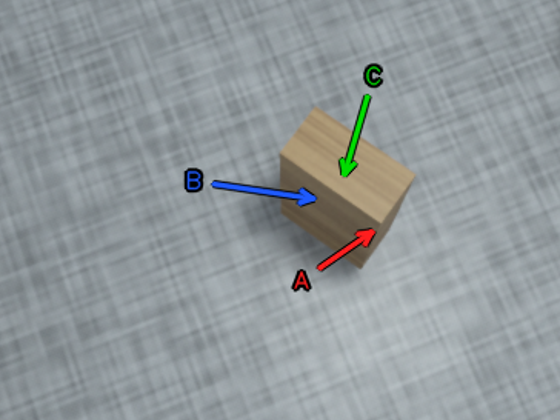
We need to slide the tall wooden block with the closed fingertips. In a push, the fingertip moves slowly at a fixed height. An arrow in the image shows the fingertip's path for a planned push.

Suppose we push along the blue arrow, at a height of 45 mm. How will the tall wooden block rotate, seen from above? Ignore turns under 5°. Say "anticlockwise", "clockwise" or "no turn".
no turn

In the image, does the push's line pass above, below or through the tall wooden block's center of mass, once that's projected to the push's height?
Through it

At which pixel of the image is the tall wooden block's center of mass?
[340, 196]

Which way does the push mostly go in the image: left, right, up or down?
right

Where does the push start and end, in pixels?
From [214, 184] to [312, 198]
